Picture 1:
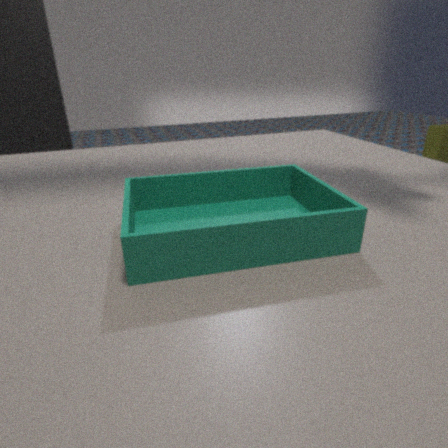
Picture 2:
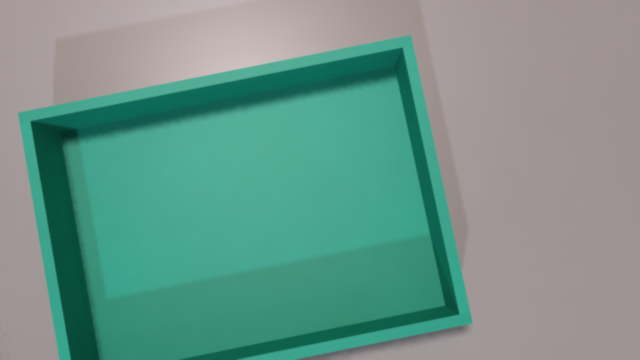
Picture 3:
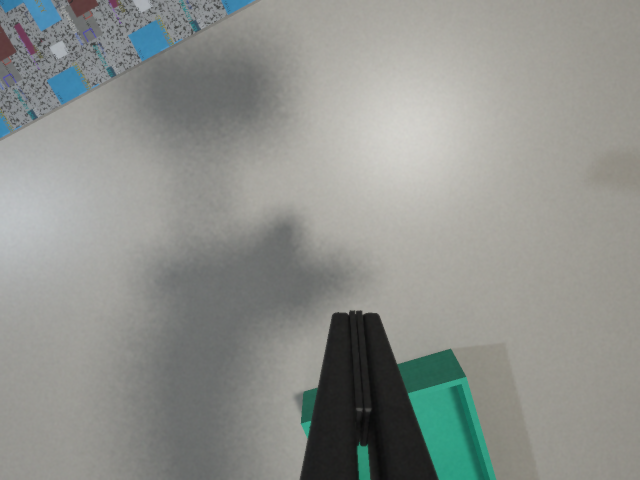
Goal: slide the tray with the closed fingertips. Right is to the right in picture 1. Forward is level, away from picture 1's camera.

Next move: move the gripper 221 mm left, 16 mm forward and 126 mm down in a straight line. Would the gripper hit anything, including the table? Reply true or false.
true
